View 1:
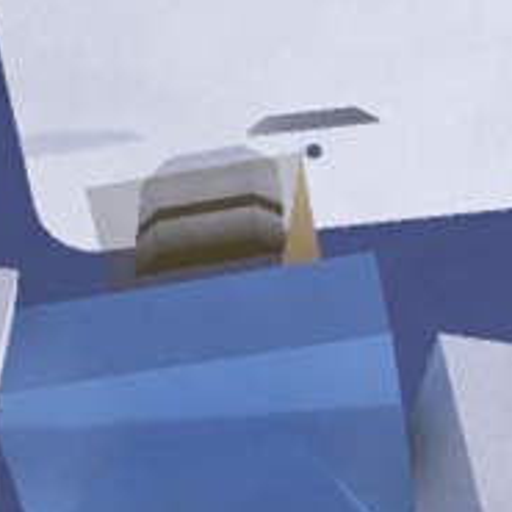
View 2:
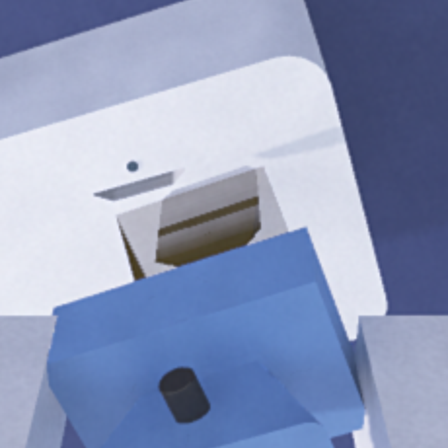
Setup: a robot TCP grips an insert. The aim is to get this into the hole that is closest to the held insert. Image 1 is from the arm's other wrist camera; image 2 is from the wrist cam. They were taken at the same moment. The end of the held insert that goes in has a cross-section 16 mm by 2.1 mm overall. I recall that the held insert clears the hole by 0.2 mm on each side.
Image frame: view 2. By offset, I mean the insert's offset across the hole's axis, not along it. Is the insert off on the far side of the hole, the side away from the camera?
No
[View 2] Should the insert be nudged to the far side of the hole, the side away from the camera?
Yes
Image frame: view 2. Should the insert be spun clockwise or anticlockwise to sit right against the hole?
clockwise
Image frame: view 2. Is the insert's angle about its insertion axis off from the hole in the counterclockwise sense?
Yes.
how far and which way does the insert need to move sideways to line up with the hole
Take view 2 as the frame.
11.5 mm left
